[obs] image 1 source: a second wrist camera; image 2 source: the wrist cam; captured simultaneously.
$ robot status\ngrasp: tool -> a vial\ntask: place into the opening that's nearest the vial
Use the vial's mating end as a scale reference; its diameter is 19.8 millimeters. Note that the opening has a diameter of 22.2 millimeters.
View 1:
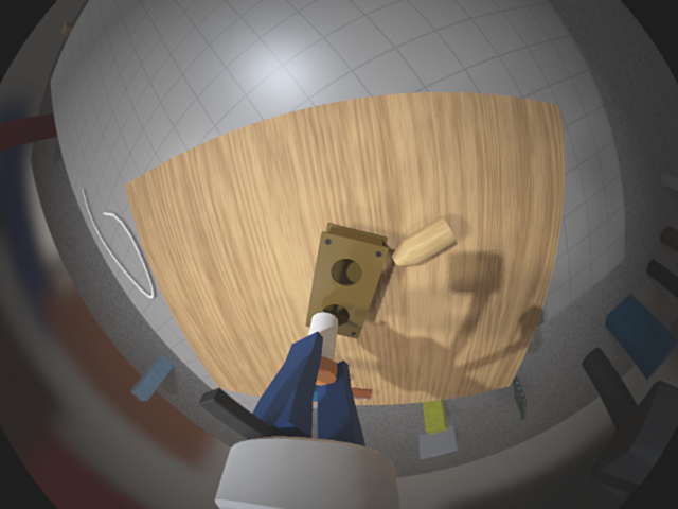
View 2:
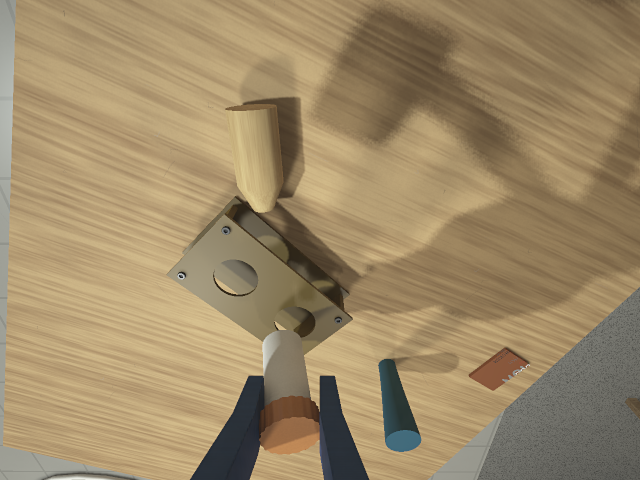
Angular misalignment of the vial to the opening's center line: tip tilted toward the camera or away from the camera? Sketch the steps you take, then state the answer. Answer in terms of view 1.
If it were straight, the vial would be seen about 41° from end-on
It's seen about 50° from end-on
Its tail end leans 50 - 41 = 9° away from the camera, so its tip points toward the camera
Final answer: toward
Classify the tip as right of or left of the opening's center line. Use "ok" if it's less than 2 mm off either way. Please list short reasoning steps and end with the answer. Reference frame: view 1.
Tip at (325, 320), opening at (335, 315)
Gap along the axis ≈ 10.6 mm
Pushed straight in, it lands at (327, 311)
Its miss has a component of 8.6 px left
Scale that way ≈ 1.26 px/mm
Offset = 8.6 / 1.26 = 6.8 mm
Final answer: left
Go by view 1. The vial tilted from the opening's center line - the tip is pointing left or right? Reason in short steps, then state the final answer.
Tip at (325, 320)
10 mm back along its center line: (323, 330)
If it were straight, that would be at (322, 329)
The difference has a component of 1.3 px right
At about 1.38 px/mm, that's 1.3 / 1.38 = 0.9 mm
Its tail end leans asin(0.9 / 10) = 5° that way, so its tip points left
Final answer: left
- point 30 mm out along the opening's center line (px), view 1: (329, 341)
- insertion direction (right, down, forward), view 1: [0.14, -0.40, 0.91]
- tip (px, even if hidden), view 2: (282, 342)
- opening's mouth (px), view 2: (294, 322)
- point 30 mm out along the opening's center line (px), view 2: (290, 368)
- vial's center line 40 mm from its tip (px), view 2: (289, 416)
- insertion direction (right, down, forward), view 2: [0.00, -0.47, 0.88]
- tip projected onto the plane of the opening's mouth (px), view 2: (284, 328)
